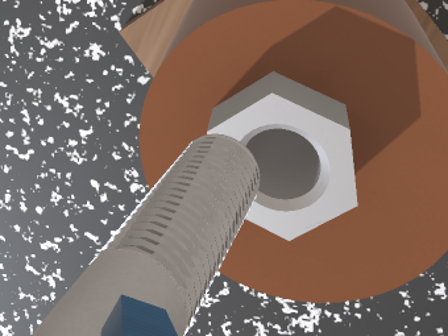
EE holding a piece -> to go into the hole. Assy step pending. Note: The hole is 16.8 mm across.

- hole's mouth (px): (280, 168)
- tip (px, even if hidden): (221, 170)
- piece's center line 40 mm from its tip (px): (157, 267)
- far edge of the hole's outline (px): (276, 202)
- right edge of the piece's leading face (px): (258, 180)
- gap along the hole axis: 18.6 mm
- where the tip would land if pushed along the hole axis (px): (228, 132)
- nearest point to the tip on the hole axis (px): (279, 211)
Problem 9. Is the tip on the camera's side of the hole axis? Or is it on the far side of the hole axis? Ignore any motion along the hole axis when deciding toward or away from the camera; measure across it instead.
camera's side
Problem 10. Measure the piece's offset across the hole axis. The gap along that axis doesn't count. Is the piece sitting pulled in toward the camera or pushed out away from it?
Pulled in toward the camera, 6.3 mm.
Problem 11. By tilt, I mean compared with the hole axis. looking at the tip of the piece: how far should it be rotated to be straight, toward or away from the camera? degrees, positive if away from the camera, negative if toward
-4°
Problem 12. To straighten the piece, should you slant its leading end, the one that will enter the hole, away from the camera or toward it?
toward
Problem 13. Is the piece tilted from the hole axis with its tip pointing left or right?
right
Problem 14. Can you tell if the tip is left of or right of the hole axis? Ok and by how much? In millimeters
left, 11.8 mm
